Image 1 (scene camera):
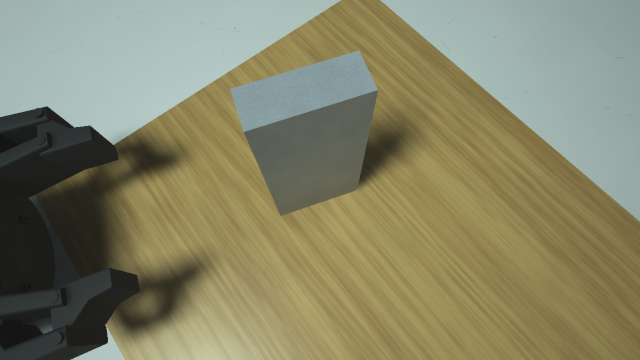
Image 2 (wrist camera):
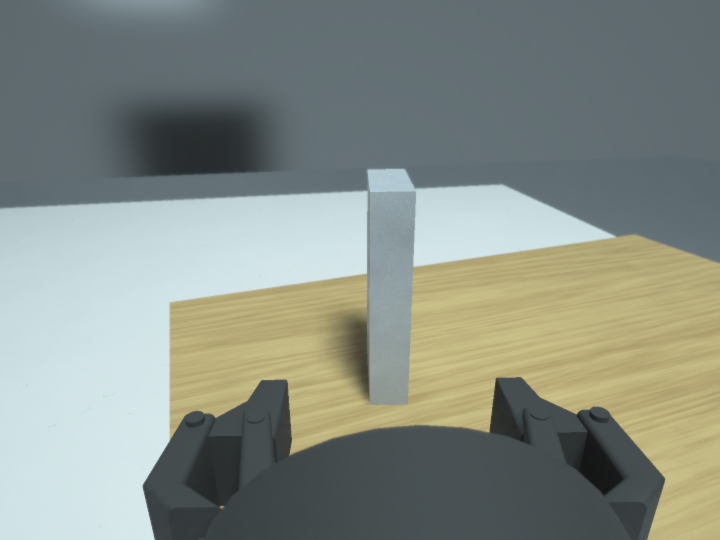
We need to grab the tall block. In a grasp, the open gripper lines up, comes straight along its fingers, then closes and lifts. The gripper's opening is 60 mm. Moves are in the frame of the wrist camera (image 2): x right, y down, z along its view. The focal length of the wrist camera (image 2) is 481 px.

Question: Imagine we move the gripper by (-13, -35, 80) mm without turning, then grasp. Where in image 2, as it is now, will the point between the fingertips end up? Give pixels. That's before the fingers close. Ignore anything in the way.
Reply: (352, 285)

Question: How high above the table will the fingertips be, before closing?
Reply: 52 mm

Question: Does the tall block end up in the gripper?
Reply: Yes
